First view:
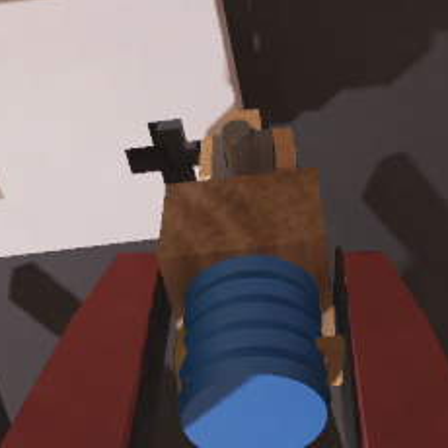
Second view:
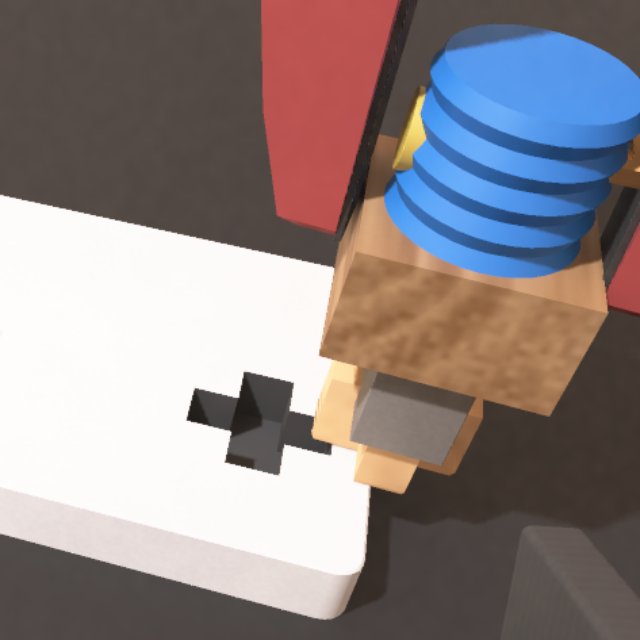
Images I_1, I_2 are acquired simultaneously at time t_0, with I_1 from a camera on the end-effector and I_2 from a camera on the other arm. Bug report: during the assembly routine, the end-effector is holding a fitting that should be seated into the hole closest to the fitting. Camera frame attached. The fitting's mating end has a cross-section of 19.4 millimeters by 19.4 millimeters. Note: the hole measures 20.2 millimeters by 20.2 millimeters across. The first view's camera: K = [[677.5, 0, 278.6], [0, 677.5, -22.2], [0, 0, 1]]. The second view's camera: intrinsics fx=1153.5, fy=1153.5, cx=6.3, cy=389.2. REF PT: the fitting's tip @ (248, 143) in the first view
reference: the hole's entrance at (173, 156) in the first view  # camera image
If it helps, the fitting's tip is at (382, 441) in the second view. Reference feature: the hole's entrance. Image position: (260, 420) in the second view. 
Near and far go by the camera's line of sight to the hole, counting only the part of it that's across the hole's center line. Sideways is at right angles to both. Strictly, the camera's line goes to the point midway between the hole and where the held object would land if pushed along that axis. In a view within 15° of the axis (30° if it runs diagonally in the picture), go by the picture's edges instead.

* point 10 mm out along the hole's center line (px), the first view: (168, 190)
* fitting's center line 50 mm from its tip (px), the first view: (254, 376)
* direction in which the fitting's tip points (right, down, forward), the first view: [-0.06, -0.49, 0.87]
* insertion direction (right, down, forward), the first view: [-0.03, -0.47, 0.88]
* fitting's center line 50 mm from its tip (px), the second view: (521, 123)
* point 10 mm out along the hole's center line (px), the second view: (276, 366)
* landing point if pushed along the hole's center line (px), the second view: (381, 443)
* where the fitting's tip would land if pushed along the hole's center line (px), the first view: (248, 142)

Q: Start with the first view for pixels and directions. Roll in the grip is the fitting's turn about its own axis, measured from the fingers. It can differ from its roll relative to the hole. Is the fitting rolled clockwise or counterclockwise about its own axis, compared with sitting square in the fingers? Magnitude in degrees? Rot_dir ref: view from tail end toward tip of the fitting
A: counterclockwise, 6.7°

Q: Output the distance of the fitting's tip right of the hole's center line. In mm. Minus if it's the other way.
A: 16

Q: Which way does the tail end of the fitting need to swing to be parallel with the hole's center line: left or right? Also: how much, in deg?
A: left, 1.5°

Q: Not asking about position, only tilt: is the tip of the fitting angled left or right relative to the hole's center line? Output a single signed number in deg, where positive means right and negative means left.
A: -1.5

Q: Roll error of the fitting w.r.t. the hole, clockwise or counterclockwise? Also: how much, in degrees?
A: clockwise, 1.3°

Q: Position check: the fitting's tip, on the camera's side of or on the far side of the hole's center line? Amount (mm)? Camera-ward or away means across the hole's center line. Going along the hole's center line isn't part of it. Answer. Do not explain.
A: camera's side, 5 mm

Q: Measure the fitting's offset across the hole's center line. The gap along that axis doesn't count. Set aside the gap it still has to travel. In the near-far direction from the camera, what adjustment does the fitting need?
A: Move it farther from the camera.

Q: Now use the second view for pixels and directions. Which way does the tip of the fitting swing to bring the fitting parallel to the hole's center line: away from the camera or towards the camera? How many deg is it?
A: towards, 1.2°

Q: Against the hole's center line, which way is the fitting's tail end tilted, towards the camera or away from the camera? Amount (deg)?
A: towards, 1.2°

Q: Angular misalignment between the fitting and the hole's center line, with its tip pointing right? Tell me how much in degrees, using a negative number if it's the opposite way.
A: -1.4

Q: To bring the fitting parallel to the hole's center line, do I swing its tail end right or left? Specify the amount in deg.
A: left, 1.4°
